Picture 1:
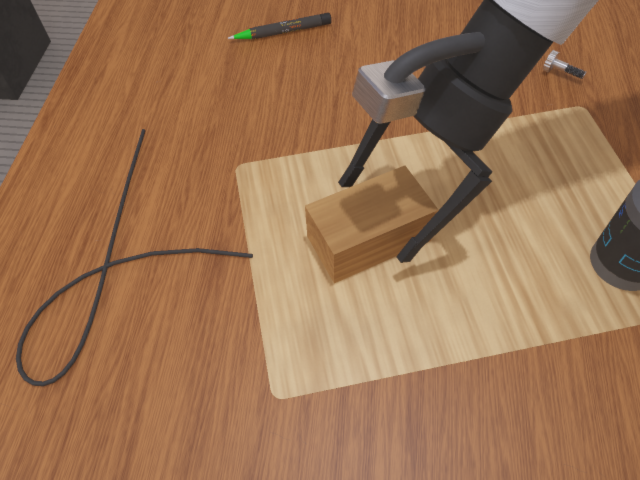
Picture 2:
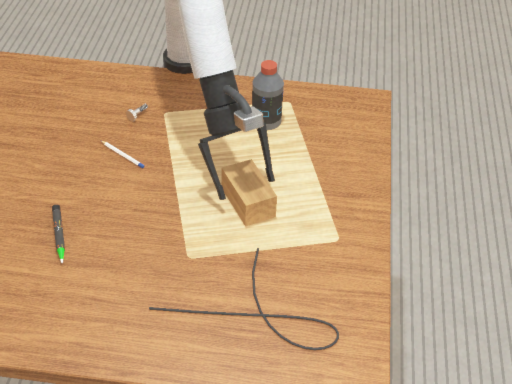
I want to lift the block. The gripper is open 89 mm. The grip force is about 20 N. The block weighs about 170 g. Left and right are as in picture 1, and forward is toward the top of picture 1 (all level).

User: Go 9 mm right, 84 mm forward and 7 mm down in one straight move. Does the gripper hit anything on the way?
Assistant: Yes.
